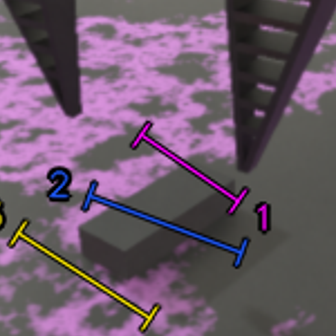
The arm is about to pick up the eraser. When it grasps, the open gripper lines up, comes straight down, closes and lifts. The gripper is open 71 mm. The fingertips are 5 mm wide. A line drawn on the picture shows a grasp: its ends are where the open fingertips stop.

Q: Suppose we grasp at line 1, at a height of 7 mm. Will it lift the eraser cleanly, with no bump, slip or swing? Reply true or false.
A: false
